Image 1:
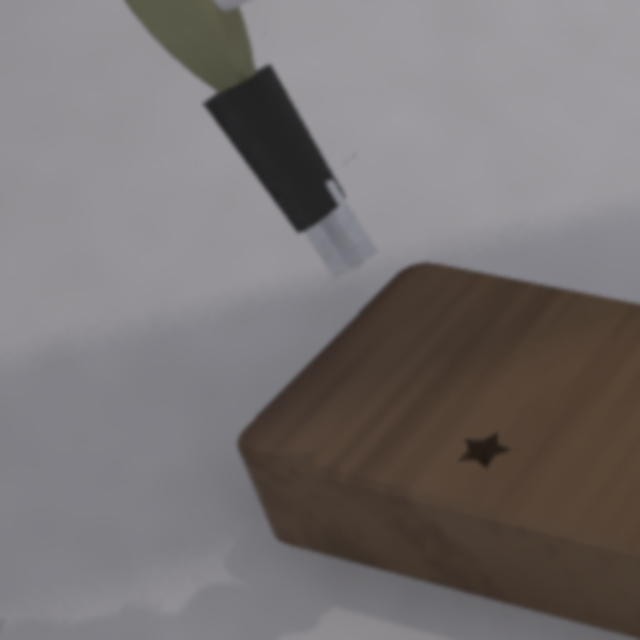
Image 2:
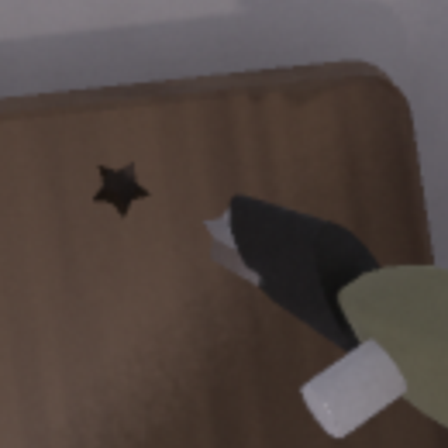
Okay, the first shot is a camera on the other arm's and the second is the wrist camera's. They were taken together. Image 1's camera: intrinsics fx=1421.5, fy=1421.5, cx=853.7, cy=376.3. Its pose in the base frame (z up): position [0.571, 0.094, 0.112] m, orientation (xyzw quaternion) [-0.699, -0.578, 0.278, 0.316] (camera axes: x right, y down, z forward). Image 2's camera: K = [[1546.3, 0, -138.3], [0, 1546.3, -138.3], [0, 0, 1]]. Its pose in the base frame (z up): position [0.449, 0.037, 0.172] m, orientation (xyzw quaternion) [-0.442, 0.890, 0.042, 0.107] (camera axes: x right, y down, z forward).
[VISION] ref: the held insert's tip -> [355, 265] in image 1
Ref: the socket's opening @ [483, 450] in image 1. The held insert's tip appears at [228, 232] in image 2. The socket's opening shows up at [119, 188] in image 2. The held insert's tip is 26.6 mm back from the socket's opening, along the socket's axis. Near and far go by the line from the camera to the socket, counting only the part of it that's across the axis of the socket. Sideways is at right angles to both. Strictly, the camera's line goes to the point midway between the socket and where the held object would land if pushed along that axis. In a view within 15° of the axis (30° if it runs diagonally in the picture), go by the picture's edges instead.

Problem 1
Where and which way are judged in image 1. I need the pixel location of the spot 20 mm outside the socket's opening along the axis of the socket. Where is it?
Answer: [452, 329]
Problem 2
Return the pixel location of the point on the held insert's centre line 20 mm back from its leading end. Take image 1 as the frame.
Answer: [259, 117]
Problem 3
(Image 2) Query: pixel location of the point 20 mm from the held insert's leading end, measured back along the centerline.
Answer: [335, 287]
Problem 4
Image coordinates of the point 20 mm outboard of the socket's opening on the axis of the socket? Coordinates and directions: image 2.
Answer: [107, 223]
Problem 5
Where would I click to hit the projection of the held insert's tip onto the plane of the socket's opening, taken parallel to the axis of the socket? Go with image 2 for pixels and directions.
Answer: [227, 184]
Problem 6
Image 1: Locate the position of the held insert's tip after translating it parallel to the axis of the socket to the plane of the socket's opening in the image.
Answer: [404, 427]
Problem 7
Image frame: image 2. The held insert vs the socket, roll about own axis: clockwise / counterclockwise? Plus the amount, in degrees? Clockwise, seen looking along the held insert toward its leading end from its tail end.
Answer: 21.4° counterclockwise
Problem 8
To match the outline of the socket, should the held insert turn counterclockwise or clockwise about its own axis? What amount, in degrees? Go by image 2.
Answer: 21.4° clockwise
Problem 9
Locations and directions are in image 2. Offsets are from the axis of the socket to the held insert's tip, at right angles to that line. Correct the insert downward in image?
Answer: Yes
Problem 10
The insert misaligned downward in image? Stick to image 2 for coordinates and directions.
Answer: No
